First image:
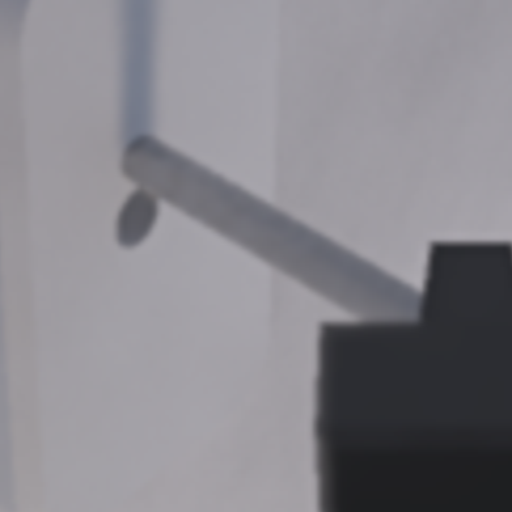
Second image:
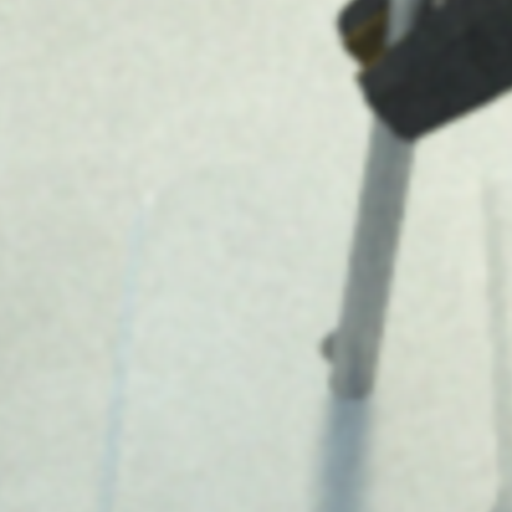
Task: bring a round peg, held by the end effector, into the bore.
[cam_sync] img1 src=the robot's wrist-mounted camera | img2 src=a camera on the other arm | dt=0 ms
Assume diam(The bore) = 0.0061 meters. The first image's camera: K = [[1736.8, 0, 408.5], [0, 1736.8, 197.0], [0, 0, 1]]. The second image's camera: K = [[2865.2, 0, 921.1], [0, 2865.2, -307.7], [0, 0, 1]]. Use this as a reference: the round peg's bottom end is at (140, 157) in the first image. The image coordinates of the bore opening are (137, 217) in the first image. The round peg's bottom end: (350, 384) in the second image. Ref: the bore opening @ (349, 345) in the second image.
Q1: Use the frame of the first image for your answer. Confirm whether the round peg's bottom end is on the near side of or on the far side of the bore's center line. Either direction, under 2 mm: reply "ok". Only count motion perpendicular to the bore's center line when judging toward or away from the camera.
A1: Near side
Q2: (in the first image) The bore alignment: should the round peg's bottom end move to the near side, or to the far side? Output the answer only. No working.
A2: Far side
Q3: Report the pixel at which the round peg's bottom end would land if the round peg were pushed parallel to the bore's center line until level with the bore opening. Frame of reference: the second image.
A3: (351, 389)
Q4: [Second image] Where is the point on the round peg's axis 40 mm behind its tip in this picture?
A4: (409, 43)
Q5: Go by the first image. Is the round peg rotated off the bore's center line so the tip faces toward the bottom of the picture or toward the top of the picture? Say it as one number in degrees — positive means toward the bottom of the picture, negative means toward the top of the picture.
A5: -6.3
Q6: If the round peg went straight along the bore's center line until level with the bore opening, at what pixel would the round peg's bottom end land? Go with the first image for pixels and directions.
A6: (135, 155)
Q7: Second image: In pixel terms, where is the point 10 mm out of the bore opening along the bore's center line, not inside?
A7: (342, 264)
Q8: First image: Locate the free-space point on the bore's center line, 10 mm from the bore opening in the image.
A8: (226, 255)
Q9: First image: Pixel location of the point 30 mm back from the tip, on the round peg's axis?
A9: (383, 301)
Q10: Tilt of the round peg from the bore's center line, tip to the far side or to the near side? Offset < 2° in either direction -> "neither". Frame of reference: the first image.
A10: Far side
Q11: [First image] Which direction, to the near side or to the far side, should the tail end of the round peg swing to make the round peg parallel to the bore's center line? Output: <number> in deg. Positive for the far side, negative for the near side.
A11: 9.6
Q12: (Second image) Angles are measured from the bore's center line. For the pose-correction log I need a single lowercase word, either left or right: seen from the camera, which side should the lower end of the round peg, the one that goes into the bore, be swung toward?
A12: right
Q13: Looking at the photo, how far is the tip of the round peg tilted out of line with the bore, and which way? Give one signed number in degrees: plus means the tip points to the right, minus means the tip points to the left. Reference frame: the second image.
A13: -11.3°
